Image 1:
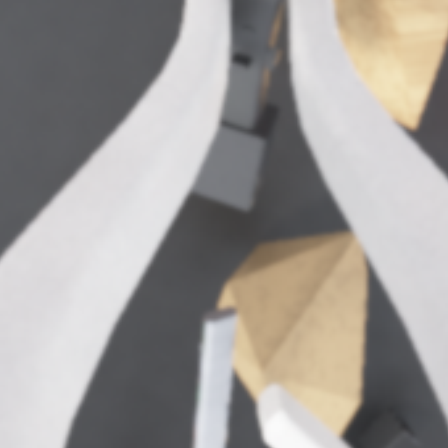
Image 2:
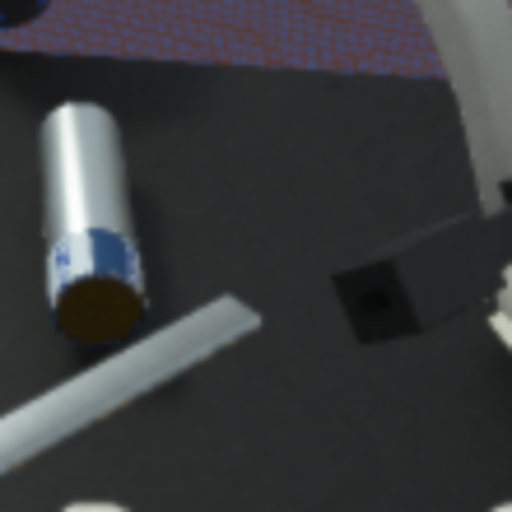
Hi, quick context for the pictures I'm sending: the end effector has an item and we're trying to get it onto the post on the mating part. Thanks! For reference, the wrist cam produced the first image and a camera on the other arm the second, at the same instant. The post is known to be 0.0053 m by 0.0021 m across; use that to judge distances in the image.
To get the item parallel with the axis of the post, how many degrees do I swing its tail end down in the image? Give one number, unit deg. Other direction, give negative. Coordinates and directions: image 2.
-3
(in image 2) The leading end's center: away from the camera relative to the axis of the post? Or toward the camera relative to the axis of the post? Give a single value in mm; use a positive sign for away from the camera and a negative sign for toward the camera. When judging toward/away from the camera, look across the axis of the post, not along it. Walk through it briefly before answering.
Image 2: leading end at (373, 302), post at (242, 313)
Image 1: leading end at (219, 181), post at (221, 314)
Let g be the gap along the axis, d the offset away from image 2's camera, and s the offset downward in image 2
s ≈ 5.8 mm
In image 2 it looks 12.8 mm out along the axis: 0.81 g - 0.58 d + 0.01 s = 12.8
In image 1 it looks -2.1 mm across the axis (right is positive): -0.93 d + 0.38 s = -2.1
Solving: g = 19.0 mm, d = 4.6 mm
Answer: 4.6
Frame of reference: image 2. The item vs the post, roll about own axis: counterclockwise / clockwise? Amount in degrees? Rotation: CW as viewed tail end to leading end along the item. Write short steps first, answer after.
Across its leading end, its midline runs from (357, 264) to (389, 340)
Matched to the post, that would run from (377, 269) to (370, 334)
So it's rolled about 41° clockwise
Answer: clockwise, 41 degrees
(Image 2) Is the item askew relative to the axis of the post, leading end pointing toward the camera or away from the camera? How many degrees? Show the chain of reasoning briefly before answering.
Leading end at (373, 302)
10 mm back along its center line: (440, 268)
If it were straight, that would be at (433, 266)
The difference has a component of 5.7 px toward the camera
At about 6.15 px/mm, that's 5.7 / 6.15 = 0.9 mm
Its tail end leans asin(0.9 / 10) = 5° that way, so its leading end points away from the camera
Answer: away, 5 degrees
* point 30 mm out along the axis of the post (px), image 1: (235, 152)
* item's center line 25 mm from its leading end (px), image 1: (249, 41)
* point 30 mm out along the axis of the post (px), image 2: (437, 203)
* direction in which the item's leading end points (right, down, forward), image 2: [-0.75, 0.38, -0.54]
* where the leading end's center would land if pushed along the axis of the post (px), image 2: (248, 377)
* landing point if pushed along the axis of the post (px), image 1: (211, 277)
